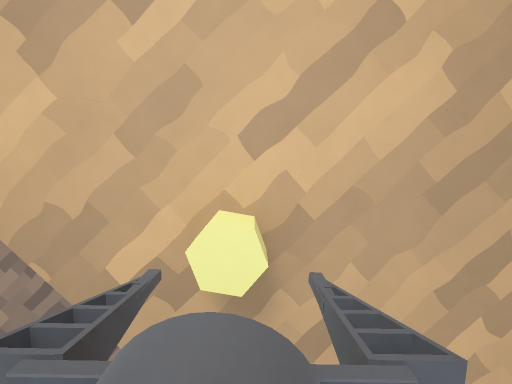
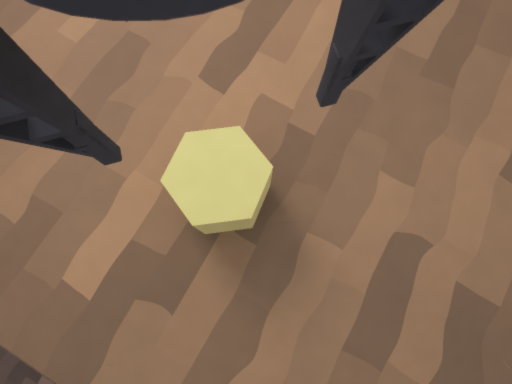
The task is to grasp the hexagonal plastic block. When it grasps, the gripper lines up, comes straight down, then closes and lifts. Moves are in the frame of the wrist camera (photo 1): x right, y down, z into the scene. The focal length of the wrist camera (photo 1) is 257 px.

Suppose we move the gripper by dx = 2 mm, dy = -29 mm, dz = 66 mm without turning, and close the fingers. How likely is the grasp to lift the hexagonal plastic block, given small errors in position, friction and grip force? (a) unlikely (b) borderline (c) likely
a

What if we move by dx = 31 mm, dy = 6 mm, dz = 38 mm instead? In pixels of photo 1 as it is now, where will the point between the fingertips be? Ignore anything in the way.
(281, 267)

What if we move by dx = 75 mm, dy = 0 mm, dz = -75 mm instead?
(458, 356)

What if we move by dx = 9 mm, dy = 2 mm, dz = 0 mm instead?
(249, 279)
